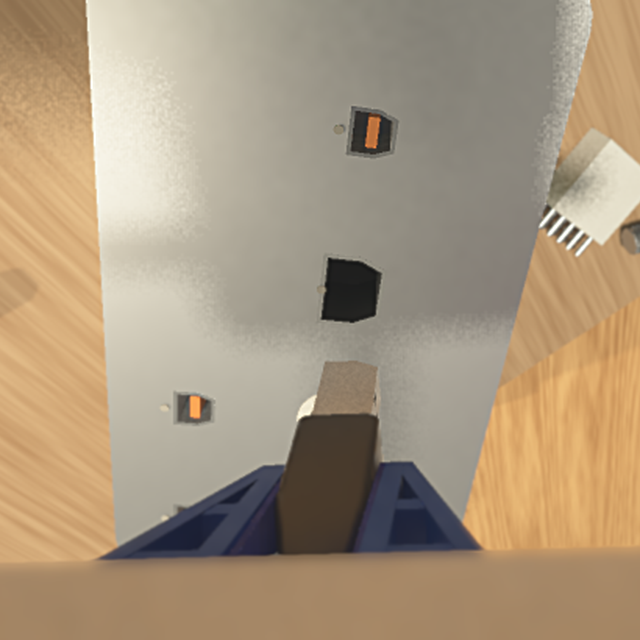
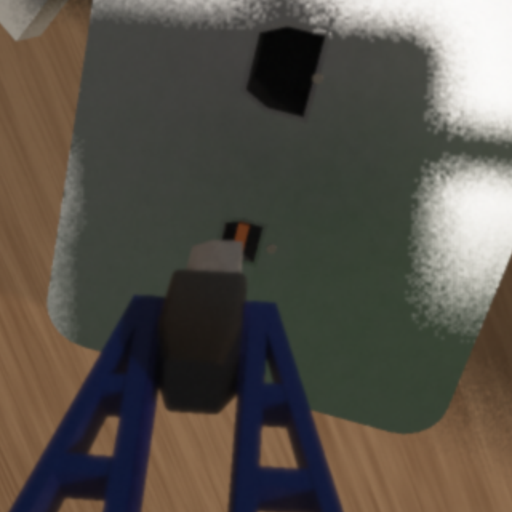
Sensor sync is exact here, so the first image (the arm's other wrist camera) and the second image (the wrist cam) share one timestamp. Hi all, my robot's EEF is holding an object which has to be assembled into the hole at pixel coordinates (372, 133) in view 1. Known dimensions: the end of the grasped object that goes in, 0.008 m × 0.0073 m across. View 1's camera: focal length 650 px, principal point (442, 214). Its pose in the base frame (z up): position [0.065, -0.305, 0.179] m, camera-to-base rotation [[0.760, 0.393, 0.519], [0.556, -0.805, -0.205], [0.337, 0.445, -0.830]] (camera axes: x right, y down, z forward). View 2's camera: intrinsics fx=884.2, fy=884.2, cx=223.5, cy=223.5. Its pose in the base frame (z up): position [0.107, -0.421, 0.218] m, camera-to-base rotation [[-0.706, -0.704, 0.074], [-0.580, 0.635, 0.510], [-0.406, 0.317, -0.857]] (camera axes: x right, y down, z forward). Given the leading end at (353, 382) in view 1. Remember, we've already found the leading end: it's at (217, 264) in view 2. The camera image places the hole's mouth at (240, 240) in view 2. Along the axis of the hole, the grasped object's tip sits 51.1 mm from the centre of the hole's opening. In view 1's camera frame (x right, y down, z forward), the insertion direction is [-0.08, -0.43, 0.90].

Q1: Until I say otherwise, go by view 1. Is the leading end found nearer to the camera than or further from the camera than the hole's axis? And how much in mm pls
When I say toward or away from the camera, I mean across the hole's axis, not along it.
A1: 20.2 mm further
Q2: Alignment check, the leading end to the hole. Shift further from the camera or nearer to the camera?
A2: nearer
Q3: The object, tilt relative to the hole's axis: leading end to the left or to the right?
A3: right
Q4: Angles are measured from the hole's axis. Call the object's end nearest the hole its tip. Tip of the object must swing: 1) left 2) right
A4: 1
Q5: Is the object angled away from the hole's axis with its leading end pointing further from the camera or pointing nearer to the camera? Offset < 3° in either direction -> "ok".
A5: ok
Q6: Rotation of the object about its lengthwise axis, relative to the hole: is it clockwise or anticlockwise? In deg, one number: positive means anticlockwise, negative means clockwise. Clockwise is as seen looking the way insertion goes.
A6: 12
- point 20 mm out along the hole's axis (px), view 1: (370, 170)
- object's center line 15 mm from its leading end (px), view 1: (339, 463)
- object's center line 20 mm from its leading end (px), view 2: (203, 336)
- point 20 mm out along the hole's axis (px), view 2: (225, 284)
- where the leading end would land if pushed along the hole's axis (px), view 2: (258, 150)
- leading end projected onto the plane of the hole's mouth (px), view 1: (364, 224)
